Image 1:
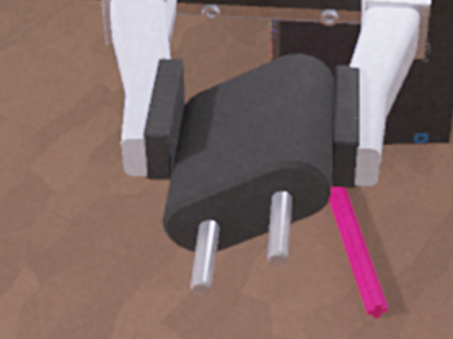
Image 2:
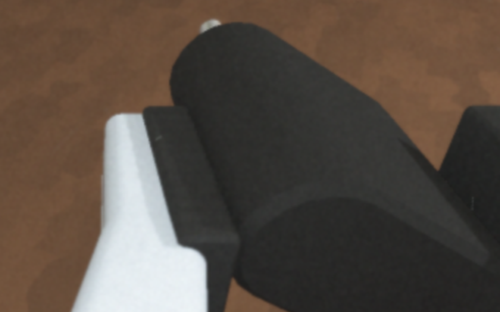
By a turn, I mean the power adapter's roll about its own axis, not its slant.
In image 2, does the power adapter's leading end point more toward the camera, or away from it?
away
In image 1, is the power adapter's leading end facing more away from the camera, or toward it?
toward
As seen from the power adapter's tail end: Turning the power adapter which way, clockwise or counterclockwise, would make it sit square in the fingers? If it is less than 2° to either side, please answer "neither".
counterclockwise
